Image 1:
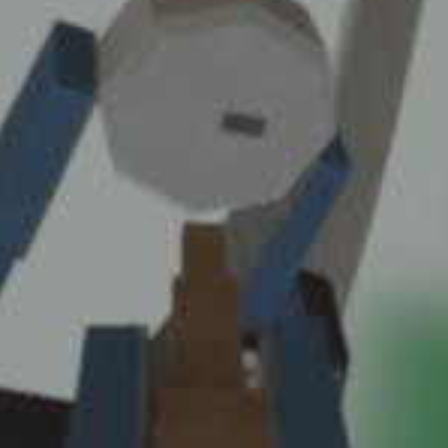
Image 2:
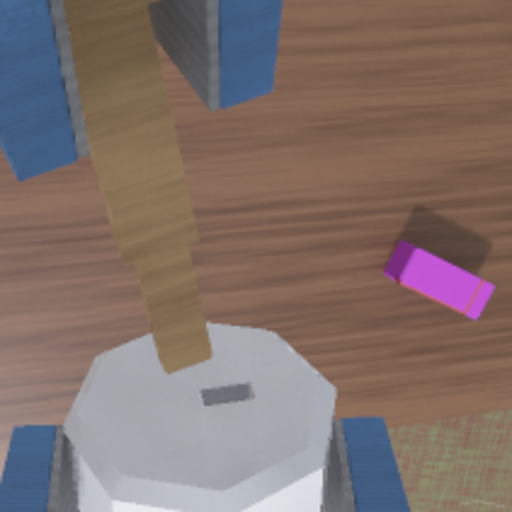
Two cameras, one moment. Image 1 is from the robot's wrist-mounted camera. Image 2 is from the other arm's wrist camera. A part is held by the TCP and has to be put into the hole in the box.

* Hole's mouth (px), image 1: (243, 125)
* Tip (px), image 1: (202, 228)
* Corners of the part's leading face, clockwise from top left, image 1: (184, 221), (221, 222), (220, 236), (183, 234)
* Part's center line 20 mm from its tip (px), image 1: (204, 311)
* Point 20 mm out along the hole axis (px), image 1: (269, 204)
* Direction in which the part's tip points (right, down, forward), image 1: [-0.05, -0.40, 0.92]
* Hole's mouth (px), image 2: (226, 393)
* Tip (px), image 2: (187, 361)
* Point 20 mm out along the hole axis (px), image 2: (223, 264)
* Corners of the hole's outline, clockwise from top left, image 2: (199, 388), (248, 381), (253, 397), (203, 404)
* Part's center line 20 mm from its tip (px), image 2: (147, 202)
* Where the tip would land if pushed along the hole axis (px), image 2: (192, 450)
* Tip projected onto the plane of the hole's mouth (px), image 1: (189, 171)
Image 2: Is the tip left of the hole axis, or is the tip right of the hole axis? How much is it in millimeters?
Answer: 4.4 mm left
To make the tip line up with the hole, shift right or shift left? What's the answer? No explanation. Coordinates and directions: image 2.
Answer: Right
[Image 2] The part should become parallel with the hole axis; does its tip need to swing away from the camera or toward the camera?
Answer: Away
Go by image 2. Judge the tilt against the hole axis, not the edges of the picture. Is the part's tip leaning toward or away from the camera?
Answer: It's leaning toward the camera.
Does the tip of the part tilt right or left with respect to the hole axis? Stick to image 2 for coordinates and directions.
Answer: Right
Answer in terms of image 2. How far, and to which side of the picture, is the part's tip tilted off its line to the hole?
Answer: 9° to the right
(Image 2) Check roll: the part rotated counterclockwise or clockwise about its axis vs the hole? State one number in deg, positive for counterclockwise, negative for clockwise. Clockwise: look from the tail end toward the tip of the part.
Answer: 10
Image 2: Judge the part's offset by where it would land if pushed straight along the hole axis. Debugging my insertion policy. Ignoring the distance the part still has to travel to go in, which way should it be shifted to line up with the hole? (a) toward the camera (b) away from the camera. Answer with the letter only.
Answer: b
